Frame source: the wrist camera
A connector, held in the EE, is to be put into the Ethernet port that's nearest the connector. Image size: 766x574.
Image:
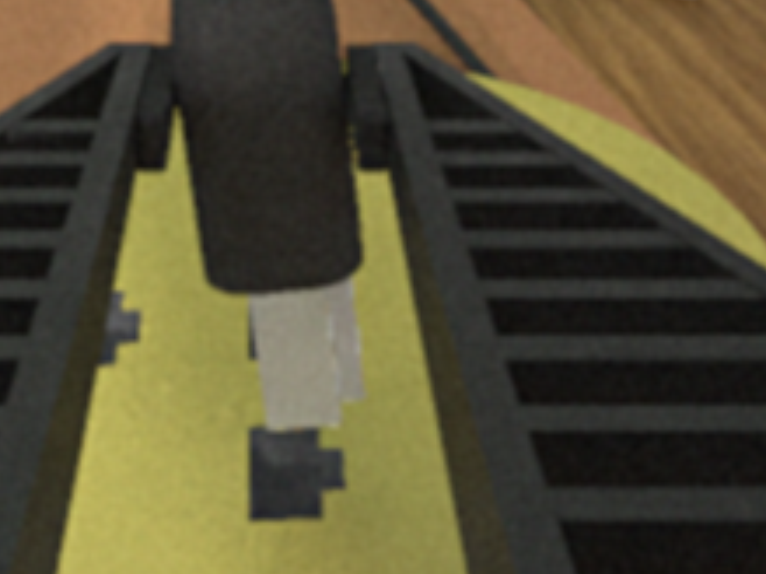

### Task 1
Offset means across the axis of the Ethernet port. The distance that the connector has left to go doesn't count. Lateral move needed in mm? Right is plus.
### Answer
-2.4 mm

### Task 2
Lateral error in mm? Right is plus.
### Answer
2.4 mm

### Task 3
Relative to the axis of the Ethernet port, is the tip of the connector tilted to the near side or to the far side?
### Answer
near side

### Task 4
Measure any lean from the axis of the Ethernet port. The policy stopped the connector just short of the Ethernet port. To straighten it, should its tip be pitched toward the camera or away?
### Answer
Its tip should be pitched away from the camera.

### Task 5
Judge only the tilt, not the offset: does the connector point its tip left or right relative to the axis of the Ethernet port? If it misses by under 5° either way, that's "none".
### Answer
none

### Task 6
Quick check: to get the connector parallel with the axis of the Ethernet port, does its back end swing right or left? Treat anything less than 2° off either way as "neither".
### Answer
right
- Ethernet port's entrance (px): (284, 471)
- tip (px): (304, 392)
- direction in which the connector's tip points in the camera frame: [0.13, 0.95, 0.30]
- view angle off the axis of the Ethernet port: 44°
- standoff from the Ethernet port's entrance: 9.6 mm
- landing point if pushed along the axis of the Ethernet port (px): (309, 468)
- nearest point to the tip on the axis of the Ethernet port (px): (279, 395)
